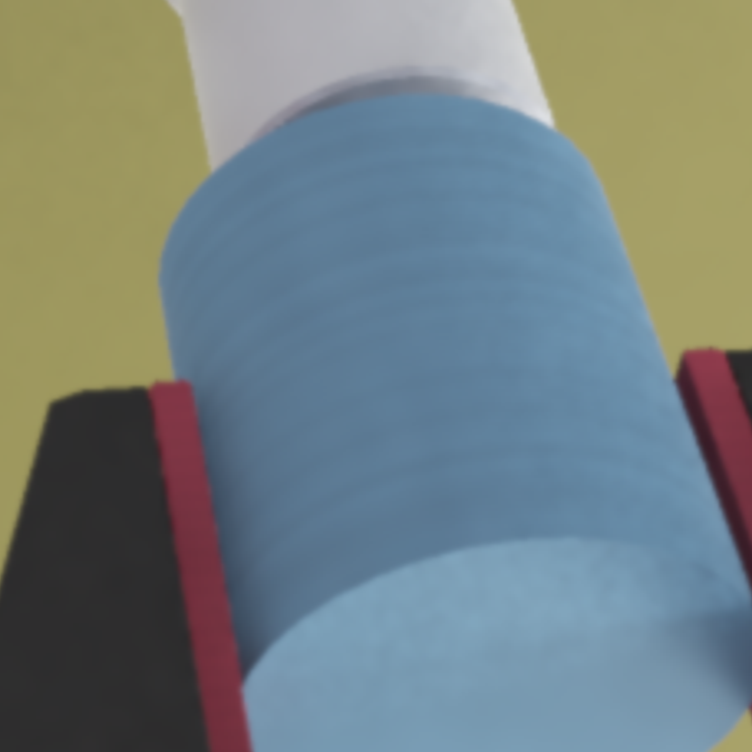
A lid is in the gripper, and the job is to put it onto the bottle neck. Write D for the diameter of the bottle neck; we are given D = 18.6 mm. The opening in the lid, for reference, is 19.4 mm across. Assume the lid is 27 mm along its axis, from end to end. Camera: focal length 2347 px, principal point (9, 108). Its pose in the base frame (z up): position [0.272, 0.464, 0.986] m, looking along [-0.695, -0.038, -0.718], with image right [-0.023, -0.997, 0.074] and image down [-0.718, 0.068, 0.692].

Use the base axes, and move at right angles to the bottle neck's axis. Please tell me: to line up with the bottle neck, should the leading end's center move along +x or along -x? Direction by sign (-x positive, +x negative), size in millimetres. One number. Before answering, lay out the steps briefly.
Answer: Move right ≈ 1.3 mm, along [0.26, -0.97, 0.00]
Move to the far side ≈ 0.3 mm, along [-0.97, -0.26, 0.00]
x: 1.3 × 0.26 + 0.3 × -0.97 = 0.0 mm
Answer: 0.0

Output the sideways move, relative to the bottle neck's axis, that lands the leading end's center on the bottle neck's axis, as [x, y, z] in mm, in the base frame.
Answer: [0.1, -1.4, 0.0]

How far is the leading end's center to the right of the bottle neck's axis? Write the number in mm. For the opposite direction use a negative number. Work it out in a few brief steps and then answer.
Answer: Leading end at (381, 255), bottle neck at (392, 196)
Gap along the axis ≈ 4.1 mm
Pushed straight on, it lands at (367, 199)
Its miss has a component of 25.2 px left
Scale that way ≈ 18.72 px/mm
Offset = 25.2 / 18.72 = 1.3 mm
Answer: -1.3

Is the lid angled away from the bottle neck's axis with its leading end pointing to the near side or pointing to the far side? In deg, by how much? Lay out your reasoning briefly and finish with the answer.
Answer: Leading end at (381, 255)
20 mm back along its center line: (463, 567)
If it were straight, that would be at (462, 572)
The difference has a component of 4.2 px to the near side
At about 12.08 px/mm, that's 4.2 / 12.08 = 0.3 mm
Its back end leans asin(0.3 / 20) = 1° that way, so its leading end points to the far side
Answer: 1 deg to the far side

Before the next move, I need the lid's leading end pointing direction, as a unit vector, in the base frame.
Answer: [-0.02, 0.00, -1.00]

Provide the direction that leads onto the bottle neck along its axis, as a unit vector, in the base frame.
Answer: [0.00, 0.00, -1.00]

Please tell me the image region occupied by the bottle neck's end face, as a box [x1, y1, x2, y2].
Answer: [221, 71, 563, 310]

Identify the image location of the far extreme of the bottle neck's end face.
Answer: (419, 303)

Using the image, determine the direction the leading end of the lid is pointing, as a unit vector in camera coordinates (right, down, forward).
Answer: [-0.07, -0.68, 0.73]

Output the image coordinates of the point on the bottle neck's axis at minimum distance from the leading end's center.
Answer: (407, 252)
